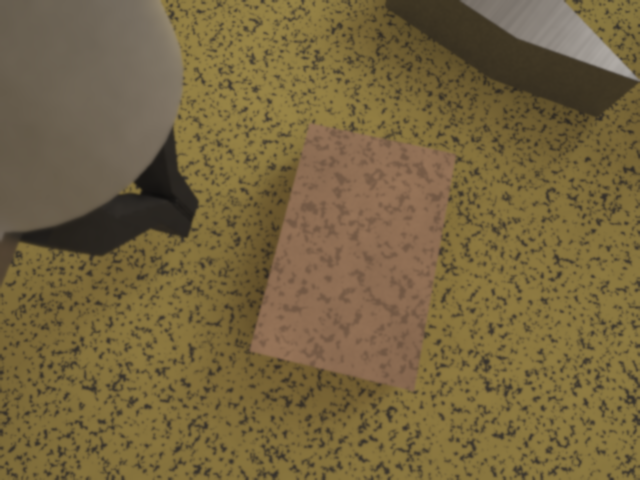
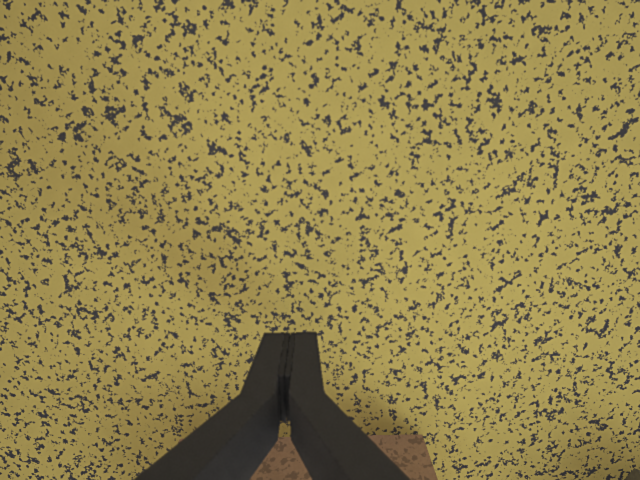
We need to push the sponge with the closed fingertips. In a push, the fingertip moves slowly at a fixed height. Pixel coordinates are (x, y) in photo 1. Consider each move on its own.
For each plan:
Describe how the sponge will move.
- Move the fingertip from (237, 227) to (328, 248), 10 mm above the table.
It slides along with almost no turn.
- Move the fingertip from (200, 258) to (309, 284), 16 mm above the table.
It slides, and turns counterclockwise by about 10° (seen from above).
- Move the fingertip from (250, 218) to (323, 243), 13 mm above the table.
It slides along with almost no turn.
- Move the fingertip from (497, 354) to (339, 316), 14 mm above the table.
It slides, and turns clockwise by about 30° (seen from above).
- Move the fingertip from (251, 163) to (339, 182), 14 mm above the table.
It slides, and turns clockwise by about 20° (seen from above).
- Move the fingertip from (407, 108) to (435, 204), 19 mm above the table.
It slides, and turns clockwise by about 20° (seen from above).
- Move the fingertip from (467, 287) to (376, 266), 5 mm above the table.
It slides along with almost no turn.
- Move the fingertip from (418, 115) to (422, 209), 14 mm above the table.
It slides, and turns clockwise by about 15° (seen from above).
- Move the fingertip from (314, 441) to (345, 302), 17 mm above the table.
It slides along with almost no turn.
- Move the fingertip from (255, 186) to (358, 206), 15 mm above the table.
It slides, and turns clockwise by about 20° (seen from above).
